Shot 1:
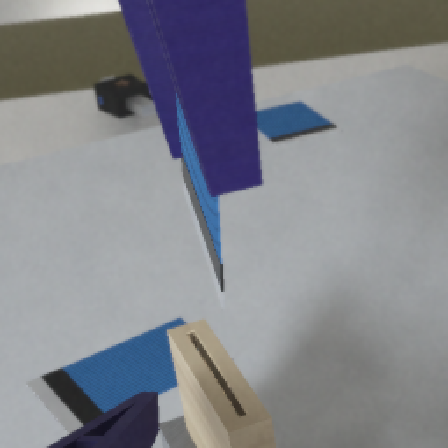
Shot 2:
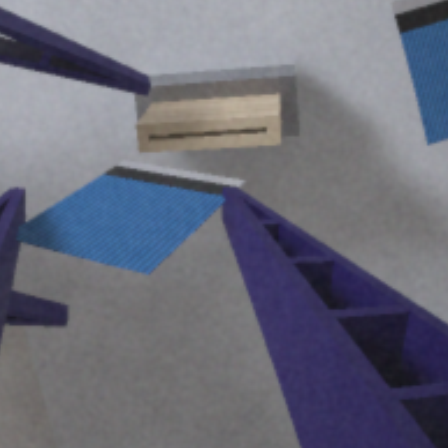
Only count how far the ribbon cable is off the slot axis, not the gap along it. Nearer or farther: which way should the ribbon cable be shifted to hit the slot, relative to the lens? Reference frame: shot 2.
Nearer
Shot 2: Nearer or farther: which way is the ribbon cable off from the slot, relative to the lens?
Farther
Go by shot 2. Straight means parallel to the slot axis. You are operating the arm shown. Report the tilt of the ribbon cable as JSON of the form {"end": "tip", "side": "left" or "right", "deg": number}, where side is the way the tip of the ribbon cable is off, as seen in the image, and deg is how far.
{"end": "tip", "side": "right", "deg": 15}
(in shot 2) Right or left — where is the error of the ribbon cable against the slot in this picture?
Left
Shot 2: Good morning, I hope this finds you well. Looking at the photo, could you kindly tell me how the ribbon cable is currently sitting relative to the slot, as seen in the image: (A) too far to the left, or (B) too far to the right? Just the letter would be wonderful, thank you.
A
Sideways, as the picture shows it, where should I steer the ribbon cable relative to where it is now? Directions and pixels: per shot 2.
Further right
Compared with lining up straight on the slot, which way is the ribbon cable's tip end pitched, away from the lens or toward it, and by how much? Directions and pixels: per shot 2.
Toward the lens, 8°
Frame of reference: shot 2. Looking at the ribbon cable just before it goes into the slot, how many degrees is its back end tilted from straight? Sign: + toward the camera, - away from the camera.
-8°
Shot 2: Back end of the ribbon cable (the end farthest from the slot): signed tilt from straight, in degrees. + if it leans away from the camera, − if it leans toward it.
8°
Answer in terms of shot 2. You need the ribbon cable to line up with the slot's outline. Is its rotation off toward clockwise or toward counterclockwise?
It's off toward clockwise.
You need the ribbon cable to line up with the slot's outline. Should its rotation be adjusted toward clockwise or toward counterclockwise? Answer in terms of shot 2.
It should be adjusted toward counterclockwise.
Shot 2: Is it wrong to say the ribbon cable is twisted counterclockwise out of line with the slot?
Yes
